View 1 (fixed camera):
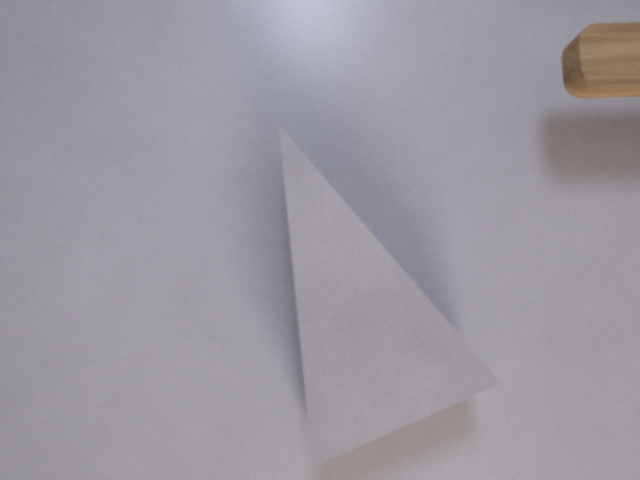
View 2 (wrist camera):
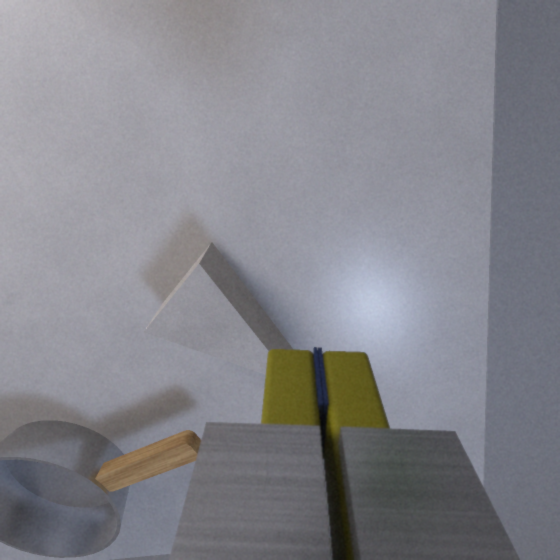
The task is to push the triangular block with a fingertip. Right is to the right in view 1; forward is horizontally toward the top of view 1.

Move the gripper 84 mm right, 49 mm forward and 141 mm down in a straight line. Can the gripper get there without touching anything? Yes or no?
No
